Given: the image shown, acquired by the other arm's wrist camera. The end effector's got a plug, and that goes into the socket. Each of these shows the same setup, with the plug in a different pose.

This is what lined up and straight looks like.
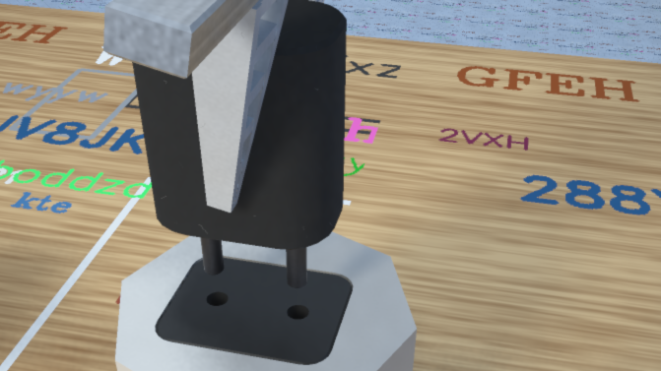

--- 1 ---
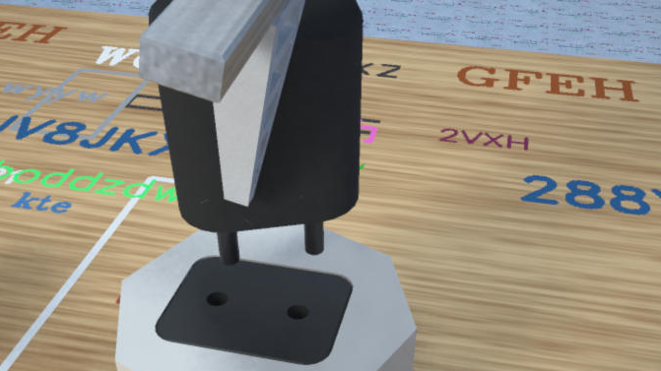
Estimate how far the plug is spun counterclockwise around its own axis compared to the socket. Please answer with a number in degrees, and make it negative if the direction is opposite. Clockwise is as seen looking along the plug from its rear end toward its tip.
24

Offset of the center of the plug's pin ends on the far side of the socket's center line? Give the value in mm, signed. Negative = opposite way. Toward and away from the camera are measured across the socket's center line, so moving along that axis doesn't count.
5.9

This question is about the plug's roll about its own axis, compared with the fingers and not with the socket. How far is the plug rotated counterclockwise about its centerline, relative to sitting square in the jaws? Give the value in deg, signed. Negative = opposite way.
24

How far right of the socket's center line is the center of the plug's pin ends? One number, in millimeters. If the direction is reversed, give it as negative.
4.1
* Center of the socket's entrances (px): [257, 305]
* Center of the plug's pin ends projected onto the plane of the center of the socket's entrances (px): [274, 287]
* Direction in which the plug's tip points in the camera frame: [0.00, 0.74, 0.67]
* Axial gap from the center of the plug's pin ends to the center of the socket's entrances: 9.4 mm

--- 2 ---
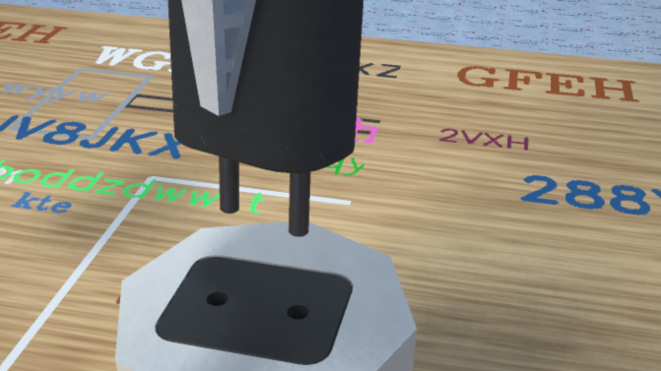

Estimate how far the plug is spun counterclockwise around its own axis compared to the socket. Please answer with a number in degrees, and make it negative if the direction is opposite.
-21

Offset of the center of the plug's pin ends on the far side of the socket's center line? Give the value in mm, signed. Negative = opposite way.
6.2

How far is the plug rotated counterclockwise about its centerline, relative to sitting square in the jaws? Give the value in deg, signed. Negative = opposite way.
0

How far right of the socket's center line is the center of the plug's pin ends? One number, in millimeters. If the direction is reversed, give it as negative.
2.4
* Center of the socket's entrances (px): [257, 305]
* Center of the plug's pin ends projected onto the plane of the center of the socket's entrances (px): [266, 287]
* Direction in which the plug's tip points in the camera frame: [-0.05, 0.89, 0.45]
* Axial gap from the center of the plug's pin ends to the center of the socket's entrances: 18.4 mm

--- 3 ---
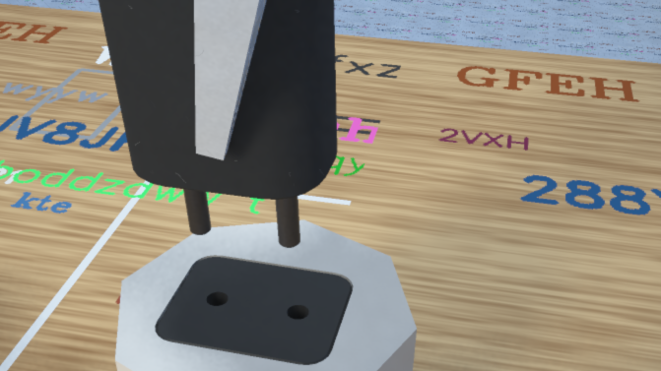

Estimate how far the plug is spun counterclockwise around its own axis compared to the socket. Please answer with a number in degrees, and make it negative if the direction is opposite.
-2

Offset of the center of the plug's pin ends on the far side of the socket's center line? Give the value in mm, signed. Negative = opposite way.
-5.5

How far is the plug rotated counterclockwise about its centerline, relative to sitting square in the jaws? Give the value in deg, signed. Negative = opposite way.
-10

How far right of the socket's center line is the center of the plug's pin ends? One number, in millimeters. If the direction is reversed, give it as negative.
-1.6
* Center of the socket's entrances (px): [257, 305]
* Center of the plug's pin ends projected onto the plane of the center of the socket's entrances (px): [251, 322]
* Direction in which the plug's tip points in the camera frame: [0.02, 0.79, 0.61]
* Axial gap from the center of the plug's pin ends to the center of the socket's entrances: 23.1 mm

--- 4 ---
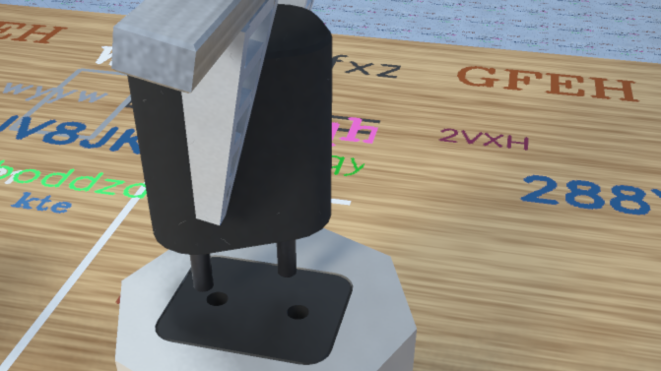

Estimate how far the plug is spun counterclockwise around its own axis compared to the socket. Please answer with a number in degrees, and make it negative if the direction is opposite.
30

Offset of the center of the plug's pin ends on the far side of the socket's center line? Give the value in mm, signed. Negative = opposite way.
3.6

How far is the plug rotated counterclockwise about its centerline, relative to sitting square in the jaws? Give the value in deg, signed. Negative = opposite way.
28

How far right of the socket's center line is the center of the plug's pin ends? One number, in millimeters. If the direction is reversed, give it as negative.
-2.1
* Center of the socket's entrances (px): [257, 305]
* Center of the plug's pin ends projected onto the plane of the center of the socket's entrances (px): [247, 296]
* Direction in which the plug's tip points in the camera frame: [-0.01, 0.79, 0.61]
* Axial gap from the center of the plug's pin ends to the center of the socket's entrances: 4.7 mm

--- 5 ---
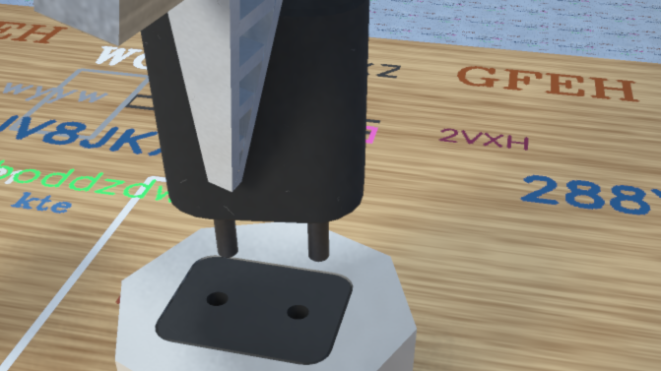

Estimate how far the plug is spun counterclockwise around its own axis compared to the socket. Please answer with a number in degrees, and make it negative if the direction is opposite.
9

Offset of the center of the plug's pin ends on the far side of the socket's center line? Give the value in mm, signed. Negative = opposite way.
-4.2

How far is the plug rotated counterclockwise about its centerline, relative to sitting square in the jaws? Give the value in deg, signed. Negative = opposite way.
18

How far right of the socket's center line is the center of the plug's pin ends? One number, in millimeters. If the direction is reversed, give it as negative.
4.1
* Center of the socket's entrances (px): [257, 305]
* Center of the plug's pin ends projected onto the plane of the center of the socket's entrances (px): [276, 316]
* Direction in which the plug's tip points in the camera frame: [0.00, 0.76, 0.65]
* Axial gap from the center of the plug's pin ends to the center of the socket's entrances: 17.1 mm

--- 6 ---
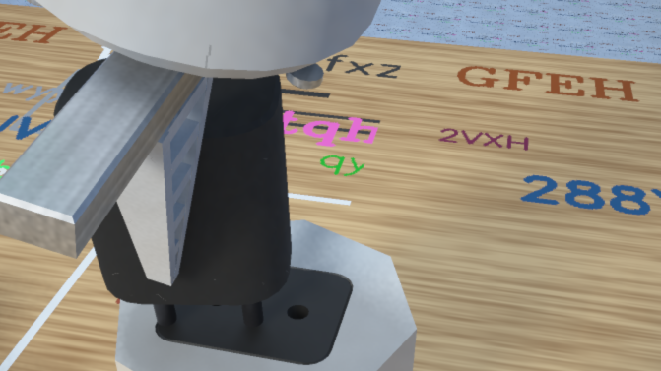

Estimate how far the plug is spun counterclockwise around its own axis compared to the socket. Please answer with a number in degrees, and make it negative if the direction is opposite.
12

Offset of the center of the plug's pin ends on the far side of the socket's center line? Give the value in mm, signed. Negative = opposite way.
-4.2

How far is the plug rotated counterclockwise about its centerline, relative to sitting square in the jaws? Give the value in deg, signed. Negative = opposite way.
12

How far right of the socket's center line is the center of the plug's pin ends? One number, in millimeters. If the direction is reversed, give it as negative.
-10.6
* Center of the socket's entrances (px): [257, 305]
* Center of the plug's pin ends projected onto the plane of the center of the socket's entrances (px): [210, 322]
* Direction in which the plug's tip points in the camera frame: [0.01, 0.72, 0.69]
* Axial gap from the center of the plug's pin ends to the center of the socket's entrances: 0.5 mm

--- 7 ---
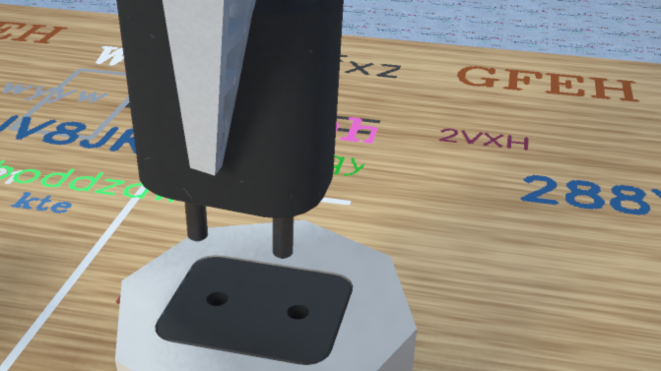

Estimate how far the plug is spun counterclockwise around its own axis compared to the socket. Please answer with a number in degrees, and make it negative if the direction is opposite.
-1

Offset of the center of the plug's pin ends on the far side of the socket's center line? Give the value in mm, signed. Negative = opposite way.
0.6

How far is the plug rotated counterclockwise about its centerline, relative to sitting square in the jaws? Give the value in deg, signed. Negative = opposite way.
0

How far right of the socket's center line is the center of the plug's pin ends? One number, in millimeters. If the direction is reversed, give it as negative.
-2.8
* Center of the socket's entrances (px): [257, 305]
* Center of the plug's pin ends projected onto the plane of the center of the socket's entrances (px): [244, 304]
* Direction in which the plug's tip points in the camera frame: [-0.05, 0.77, 0.64]
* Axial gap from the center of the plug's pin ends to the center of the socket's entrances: 16.6 mm
